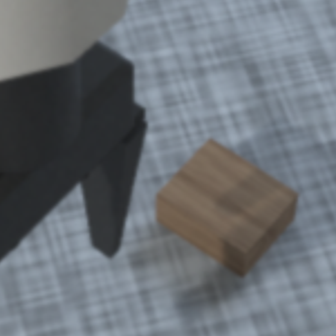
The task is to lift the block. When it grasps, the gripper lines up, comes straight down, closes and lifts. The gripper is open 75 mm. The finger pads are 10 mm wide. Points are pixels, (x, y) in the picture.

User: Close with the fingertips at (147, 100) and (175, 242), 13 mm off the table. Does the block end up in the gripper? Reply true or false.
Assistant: false
